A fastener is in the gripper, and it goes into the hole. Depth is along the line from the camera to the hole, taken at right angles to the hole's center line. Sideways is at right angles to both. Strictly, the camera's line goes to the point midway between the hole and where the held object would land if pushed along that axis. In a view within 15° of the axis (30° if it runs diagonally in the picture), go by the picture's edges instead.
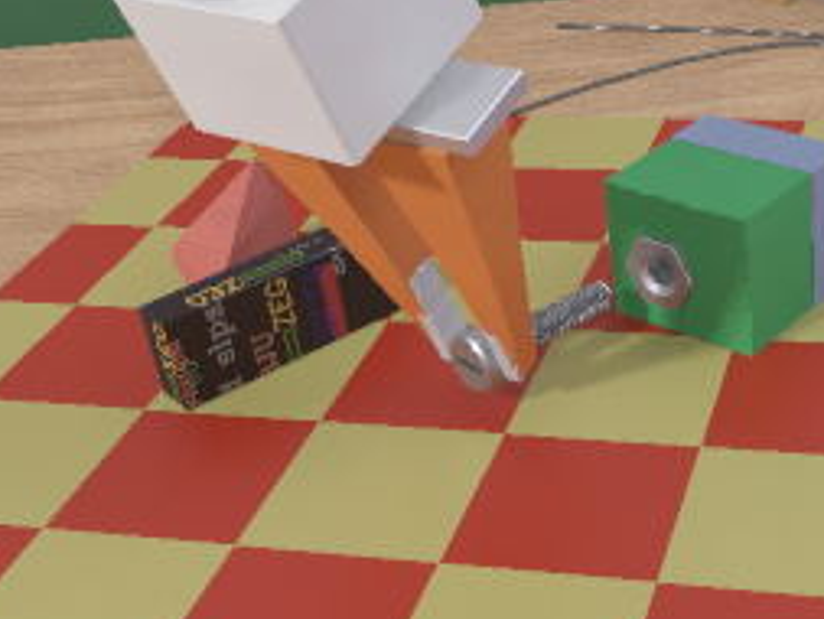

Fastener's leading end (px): (603, 294)
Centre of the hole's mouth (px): (657, 274)
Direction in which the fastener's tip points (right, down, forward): [0.72, -0.42, 0.55]
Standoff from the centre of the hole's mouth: 9.6 mm
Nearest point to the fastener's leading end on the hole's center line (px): (638, 288)
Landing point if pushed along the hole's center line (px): (622, 281)
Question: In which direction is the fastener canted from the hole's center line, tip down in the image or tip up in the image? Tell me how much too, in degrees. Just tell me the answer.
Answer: Down, 6.0°
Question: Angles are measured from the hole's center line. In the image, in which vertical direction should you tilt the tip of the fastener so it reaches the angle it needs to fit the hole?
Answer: Up
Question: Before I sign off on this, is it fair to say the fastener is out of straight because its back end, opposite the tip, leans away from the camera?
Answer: Yes
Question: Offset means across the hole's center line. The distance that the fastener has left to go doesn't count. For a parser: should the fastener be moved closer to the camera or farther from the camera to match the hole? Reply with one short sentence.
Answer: It should be moved closer to the camera.
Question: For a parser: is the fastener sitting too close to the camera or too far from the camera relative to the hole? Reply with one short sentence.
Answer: It is too far from the camera.
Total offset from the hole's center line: 15.8 mm
